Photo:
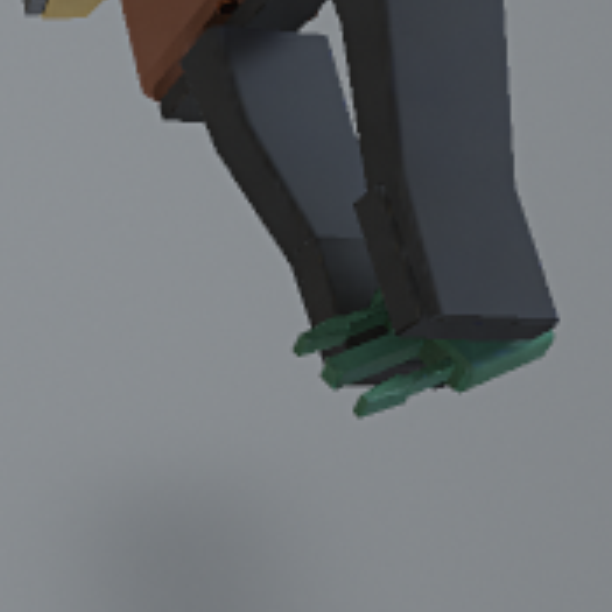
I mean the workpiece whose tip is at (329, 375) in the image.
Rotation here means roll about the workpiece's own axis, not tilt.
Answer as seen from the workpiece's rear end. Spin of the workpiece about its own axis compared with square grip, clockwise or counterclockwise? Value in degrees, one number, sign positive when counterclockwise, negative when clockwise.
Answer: -20
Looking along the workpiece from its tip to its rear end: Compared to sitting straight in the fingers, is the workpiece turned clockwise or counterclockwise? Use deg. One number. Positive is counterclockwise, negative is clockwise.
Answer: 20
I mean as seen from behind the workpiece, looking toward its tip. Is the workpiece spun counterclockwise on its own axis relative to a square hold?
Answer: No
